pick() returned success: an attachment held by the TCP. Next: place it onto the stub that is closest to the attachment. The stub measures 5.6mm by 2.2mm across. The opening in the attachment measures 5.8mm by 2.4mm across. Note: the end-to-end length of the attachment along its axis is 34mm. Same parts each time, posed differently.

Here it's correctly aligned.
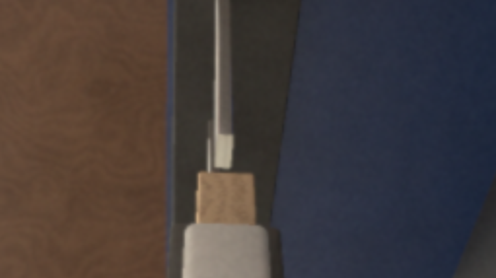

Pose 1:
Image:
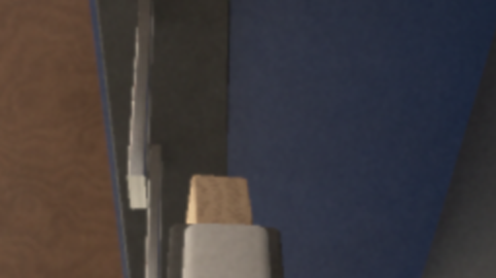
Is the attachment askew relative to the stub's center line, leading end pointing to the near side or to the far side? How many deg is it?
1.7° to the far side
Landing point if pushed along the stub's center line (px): [213, 186]
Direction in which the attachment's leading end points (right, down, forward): [-0.06, -0.72, 0.70]
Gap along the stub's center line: 4.3 mm

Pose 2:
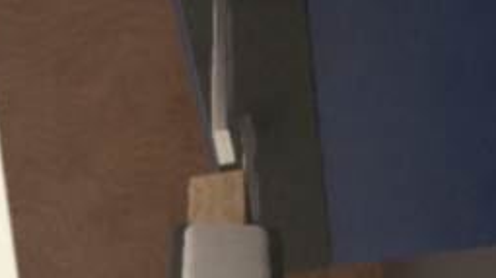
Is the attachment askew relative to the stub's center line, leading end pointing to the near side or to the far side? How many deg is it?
0.0°
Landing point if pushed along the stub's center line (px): [223, 147]
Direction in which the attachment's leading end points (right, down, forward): [0.00, -0.74, 0.68]
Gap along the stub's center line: 12.2 mm

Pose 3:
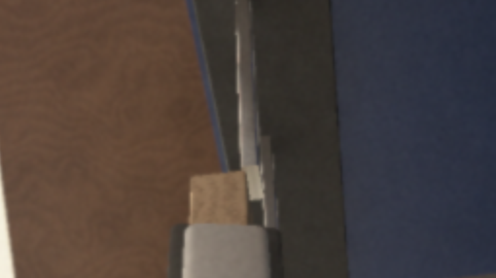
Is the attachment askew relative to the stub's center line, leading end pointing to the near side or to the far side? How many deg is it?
0.0°
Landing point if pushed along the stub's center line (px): [223, 193]
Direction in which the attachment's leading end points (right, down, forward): [0.00, -0.74, 0.68]
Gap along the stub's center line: 2.1 mm
